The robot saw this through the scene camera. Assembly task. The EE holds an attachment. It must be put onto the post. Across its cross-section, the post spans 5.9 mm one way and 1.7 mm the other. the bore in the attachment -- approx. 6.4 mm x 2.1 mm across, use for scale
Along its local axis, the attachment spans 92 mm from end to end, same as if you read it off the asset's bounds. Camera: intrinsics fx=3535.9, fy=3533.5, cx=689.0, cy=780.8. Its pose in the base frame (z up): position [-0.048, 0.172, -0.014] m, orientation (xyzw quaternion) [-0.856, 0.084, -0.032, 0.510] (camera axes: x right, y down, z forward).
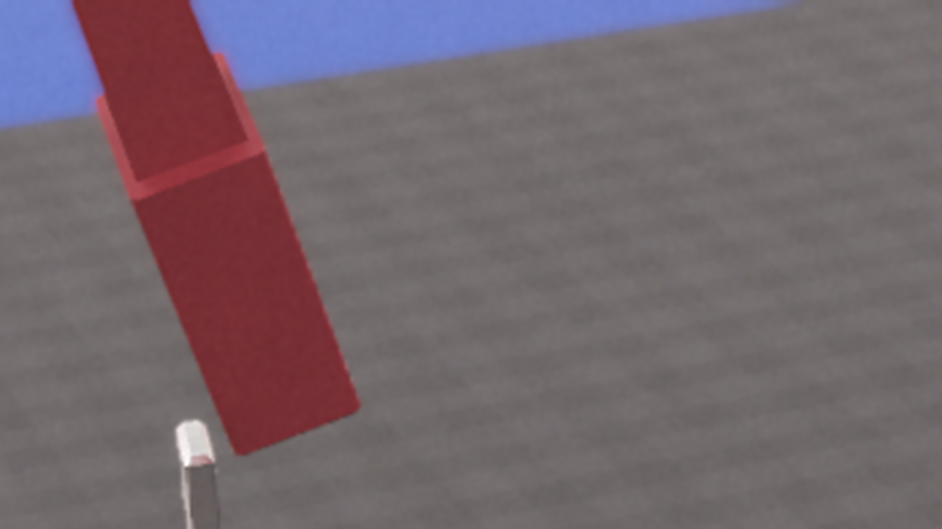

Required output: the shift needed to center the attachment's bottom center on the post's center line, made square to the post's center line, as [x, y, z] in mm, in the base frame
[-5.0, 0.4, 0.0]
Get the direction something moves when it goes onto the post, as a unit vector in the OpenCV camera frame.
[0.03, 0.88, 0.48]
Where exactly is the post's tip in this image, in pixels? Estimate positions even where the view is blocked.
(194, 438)
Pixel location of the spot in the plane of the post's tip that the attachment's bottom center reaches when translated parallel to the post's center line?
(283, 432)
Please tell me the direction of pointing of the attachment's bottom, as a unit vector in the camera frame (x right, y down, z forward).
[0.23, 0.71, 0.67]
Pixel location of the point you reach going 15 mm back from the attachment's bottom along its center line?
(193, 163)
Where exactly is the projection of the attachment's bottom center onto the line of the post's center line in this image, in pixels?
(189, 387)
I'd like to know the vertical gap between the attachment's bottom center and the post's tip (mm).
3.1
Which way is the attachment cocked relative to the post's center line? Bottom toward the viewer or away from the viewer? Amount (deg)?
13.0° away
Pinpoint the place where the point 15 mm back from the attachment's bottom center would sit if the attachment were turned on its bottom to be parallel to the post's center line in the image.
(254, 126)
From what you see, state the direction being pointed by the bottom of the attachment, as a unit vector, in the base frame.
[0.24, 0.21, -0.95]
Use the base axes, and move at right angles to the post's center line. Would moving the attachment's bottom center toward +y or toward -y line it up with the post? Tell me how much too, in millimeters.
0.4 mm +y
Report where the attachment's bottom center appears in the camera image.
(278, 382)
